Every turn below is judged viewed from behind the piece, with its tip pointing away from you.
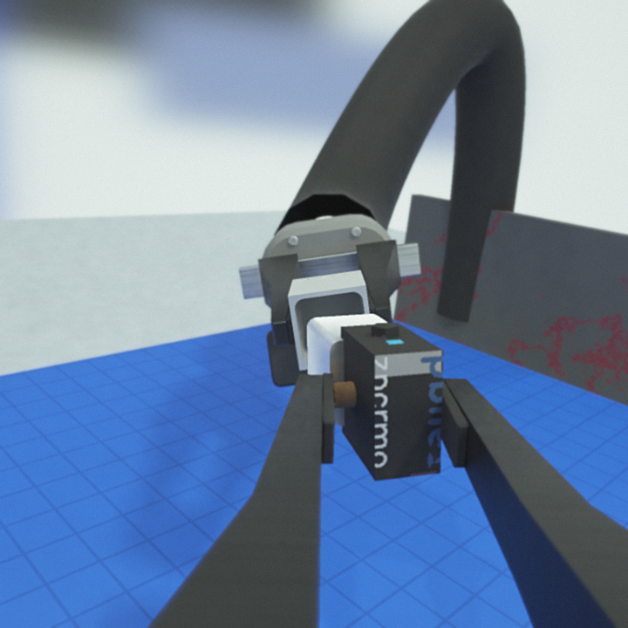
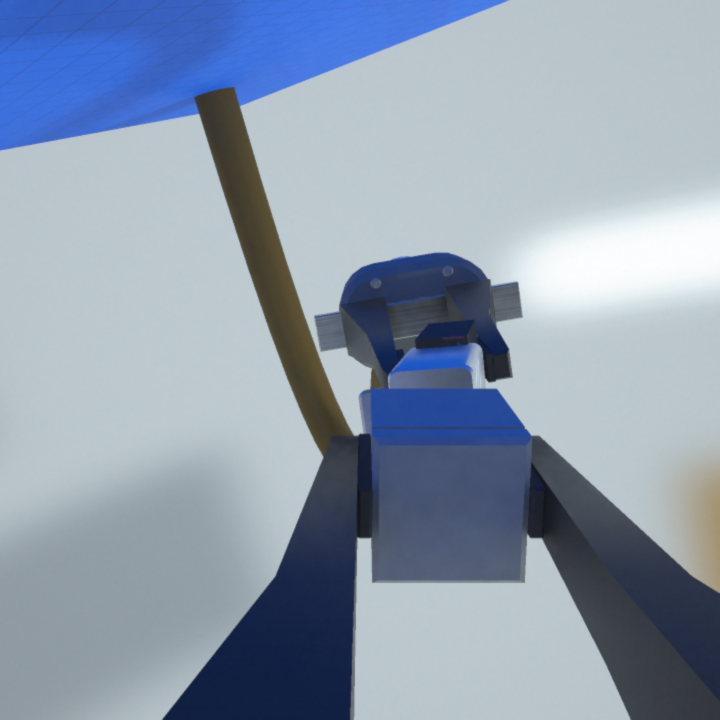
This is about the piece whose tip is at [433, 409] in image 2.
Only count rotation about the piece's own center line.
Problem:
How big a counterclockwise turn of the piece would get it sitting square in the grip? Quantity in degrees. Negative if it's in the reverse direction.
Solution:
-2.6
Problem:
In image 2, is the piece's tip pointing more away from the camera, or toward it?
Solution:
toward
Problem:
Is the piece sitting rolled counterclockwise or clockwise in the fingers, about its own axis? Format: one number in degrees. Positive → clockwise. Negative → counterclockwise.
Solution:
-2.6
